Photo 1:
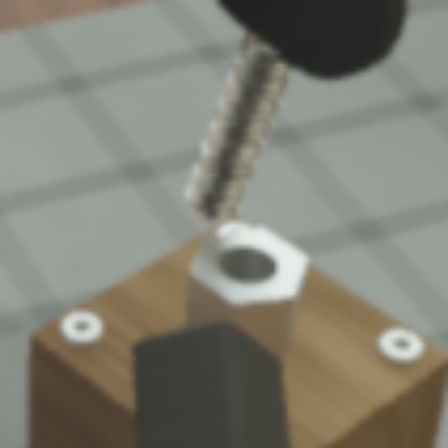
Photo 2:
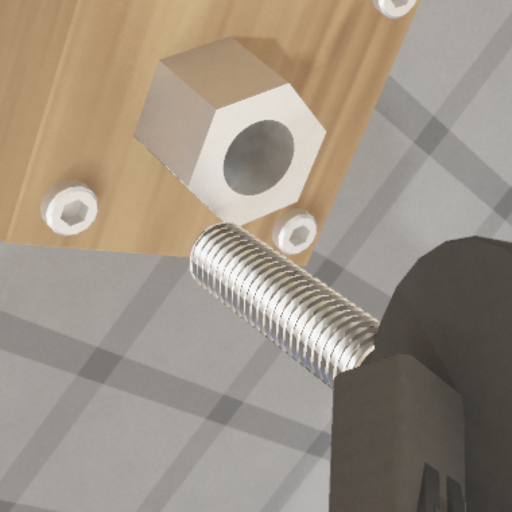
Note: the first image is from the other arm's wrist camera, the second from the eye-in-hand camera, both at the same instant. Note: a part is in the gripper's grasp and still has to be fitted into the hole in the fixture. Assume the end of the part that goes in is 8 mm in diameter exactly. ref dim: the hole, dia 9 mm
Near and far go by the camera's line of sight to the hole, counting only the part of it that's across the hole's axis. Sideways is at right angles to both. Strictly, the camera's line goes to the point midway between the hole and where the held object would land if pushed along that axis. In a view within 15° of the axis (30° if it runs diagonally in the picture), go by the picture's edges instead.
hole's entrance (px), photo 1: (248, 265)
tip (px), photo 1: (211, 205)
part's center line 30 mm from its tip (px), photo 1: (271, 44)
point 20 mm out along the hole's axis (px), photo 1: (259, 153)
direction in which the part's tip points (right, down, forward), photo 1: [-0.20, 0.75, 0.63]
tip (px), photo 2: (220, 255)
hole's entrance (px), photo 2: (259, 158)
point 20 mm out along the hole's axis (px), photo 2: (369, 254)
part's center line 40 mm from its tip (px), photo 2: (442, 418)
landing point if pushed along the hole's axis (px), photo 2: (205, 240)
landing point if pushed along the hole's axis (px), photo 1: (209, 222)
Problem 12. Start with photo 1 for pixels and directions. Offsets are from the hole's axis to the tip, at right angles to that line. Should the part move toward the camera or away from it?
toward
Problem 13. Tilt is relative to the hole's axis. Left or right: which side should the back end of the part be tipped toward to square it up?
Left
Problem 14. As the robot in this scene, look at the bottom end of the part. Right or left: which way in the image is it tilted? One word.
left
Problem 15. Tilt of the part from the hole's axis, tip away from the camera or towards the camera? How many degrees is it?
away, 1°
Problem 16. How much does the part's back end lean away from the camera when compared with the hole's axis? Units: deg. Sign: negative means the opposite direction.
-1
